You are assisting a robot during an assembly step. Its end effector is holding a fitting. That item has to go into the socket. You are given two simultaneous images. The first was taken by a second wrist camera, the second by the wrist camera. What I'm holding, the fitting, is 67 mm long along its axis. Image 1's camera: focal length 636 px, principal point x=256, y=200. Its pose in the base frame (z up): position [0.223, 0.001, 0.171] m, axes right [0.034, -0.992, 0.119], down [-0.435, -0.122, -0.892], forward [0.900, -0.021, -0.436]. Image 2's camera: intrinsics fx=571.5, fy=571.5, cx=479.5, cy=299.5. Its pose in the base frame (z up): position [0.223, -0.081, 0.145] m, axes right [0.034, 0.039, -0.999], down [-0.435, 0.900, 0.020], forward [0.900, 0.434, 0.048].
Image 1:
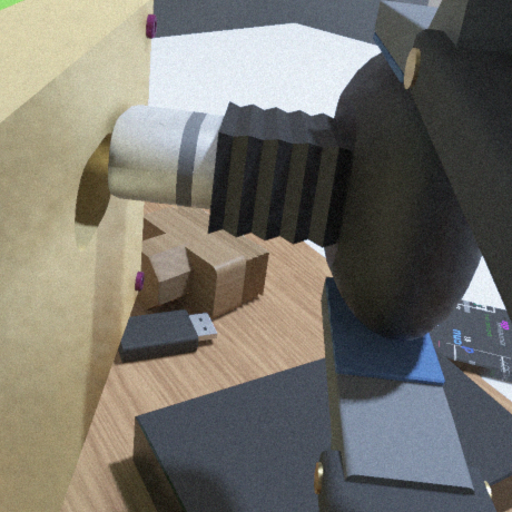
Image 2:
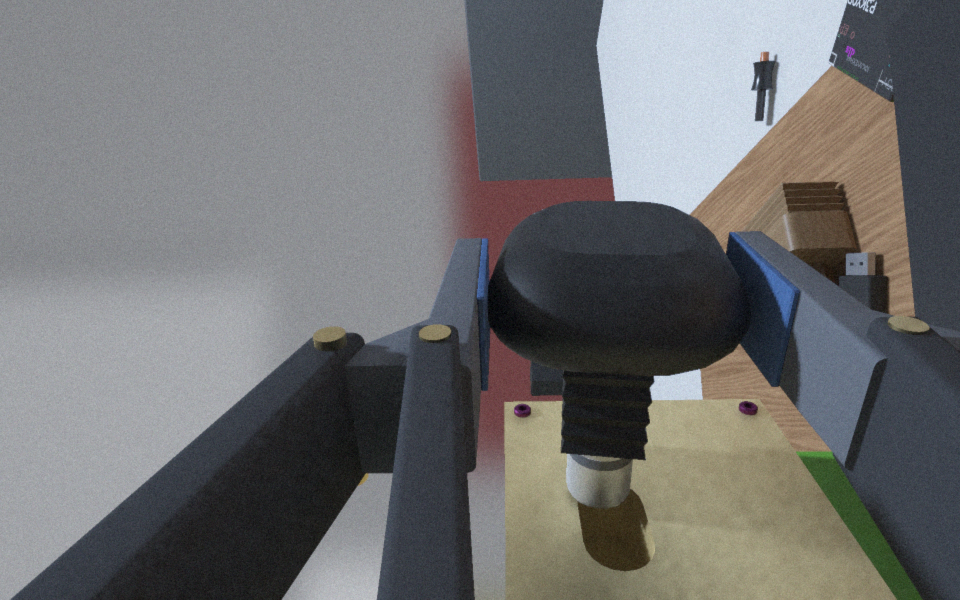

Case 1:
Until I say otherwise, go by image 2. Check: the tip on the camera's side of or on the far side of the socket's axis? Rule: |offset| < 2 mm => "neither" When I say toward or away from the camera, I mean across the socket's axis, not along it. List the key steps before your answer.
Image 2: tip at x=597, y=471, socket at x=614, y=522
Image 1: tip at x=123, y=148, socket at x=97, y=189
Let g be the gap along the axis, d the offset away from image 2's camera, and s the offset to the right in image 2
s ≈ -4.9 mm
In image 2 it looks 11.5 mm out along the axis: 0.69 g + 0.72 d + 0.02 s = 11.5
In image 1 it looks 4.0 mm out along the axis: 0.97 g + 0.22 d + 0.06 s = 4.0
Solving: g = 1.0 mm, d = 15.2 mm
Final answer: far side

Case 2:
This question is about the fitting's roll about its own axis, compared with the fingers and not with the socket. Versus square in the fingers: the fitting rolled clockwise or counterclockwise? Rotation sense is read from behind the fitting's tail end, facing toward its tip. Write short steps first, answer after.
Across its tip, its midline runs from x=568, y=468 to x=627, y=474
Square in the fingers, that would run from x=568, y=471 to x=626, y=471
So it's rolled about 8° clockwise
Final answer: clockwise

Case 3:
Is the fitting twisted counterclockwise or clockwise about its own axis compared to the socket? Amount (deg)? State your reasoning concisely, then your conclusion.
Across its tip, its midline runs from x=568, y=468 to x=627, y=474
Matched to the socket, that would run from x=568, y=471 to x=626, y=471
So it's rolled about 8° clockwise
Final answer: clockwise, 8°

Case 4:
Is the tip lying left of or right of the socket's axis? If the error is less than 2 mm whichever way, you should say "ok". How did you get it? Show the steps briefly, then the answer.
Tip at x=597, y=471, socket at x=614, y=522
Gap along the axis ≈ 1.1 mm
Pushed straight in, it lands at x=597, y=474
Its miss has a component of 20.4 px left
Scale that way ≈ 4.16 px/mm
Offset = 20.4 / 4.16 = 4.9 mm
Final answer: left
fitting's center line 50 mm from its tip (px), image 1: x=376, y=180
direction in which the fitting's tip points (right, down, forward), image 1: [-0.99, -0.12, -0.02]
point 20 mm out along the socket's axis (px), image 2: x=619, y=455
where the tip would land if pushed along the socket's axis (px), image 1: x=118, y=148

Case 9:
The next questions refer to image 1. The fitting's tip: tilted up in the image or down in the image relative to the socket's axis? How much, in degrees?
0°
